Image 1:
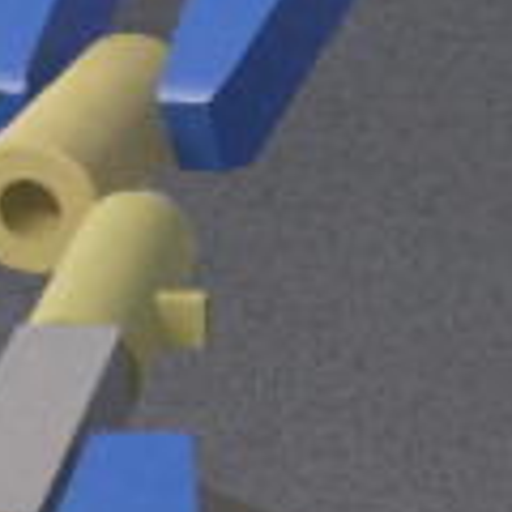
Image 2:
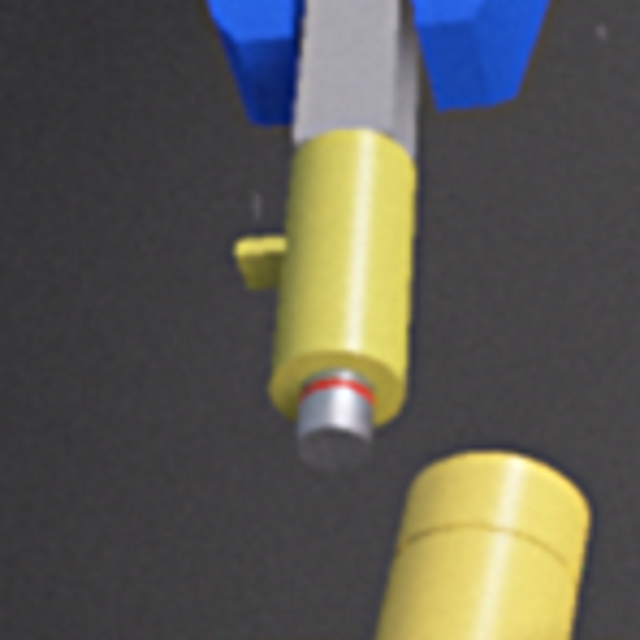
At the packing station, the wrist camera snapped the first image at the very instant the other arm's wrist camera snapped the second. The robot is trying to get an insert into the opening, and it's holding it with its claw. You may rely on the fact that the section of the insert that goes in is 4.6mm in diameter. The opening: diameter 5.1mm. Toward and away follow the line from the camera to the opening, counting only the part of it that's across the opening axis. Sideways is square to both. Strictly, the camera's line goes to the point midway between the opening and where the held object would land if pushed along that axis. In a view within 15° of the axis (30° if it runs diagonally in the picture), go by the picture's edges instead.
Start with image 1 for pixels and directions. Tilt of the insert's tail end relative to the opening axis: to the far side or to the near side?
near side

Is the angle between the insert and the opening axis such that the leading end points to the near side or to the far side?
far side

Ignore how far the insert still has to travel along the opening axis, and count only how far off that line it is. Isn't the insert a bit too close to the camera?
Yes

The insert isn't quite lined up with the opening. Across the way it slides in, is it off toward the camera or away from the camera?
toward

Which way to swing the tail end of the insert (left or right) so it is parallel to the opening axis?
left

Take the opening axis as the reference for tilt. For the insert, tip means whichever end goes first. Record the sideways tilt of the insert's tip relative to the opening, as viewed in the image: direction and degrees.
Left, 6°
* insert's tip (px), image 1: (150, 217)
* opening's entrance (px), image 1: (29, 210)
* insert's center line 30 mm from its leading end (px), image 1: (56, 416)
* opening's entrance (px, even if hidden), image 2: (499, 505)
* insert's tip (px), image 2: (333, 448)
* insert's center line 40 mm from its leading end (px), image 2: (364, 27)
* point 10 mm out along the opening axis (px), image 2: (523, 383)
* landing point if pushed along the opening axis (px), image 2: (322, 489)
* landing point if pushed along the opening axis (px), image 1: (165, 199)
